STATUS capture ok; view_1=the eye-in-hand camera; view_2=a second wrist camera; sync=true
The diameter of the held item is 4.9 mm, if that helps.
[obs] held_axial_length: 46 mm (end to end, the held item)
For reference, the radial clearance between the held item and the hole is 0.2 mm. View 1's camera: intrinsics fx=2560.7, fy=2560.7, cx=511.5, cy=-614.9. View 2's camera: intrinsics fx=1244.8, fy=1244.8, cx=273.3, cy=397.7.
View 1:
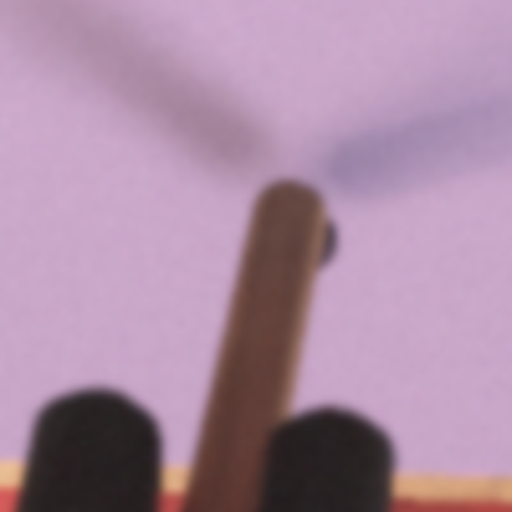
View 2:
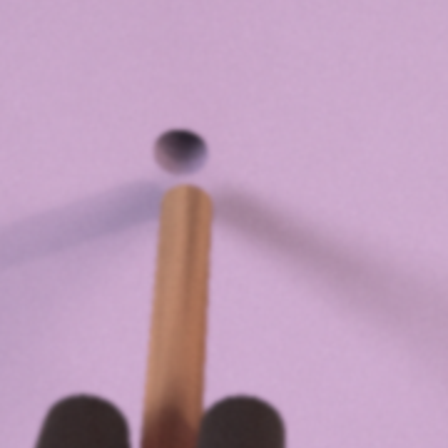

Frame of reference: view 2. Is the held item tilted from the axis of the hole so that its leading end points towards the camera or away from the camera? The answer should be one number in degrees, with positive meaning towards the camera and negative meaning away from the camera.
1
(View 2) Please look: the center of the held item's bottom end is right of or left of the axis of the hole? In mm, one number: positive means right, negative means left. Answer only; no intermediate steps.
1.1
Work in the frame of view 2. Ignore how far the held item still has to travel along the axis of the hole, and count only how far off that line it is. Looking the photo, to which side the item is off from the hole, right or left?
Right
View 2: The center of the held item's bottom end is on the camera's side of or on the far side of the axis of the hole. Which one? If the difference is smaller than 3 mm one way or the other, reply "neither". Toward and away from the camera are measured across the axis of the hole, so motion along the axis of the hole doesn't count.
far side
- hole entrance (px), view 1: (298, 240)
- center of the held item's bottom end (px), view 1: (289, 214)
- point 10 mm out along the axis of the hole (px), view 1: (283, 331)
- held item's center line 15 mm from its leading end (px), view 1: (261, 350)
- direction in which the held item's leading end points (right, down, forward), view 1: [0.03, -0.21, 0.98]
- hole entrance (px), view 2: (180, 152)
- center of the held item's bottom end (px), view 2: (186, 205)
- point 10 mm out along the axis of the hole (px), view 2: (173, 218)
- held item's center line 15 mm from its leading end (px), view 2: (179, 315)
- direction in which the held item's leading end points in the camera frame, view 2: [-0.01, -0.73, 0.68]
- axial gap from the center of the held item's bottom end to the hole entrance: 3.1 mm
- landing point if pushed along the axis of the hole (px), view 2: (188, 185)
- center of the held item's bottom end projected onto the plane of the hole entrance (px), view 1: (294, 188)
